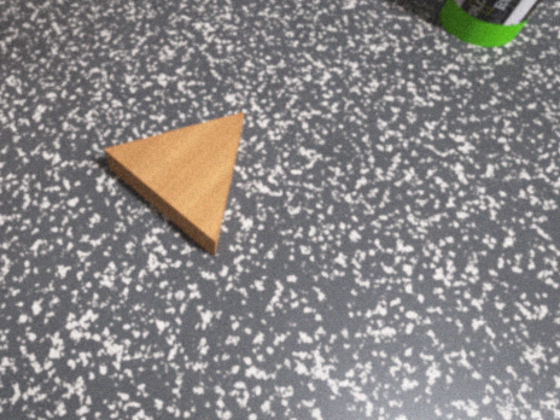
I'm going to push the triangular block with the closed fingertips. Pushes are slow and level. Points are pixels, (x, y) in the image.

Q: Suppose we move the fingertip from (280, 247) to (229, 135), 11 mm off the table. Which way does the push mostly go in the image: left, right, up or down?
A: up

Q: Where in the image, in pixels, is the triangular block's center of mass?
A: (188, 173)

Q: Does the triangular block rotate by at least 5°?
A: Yes.
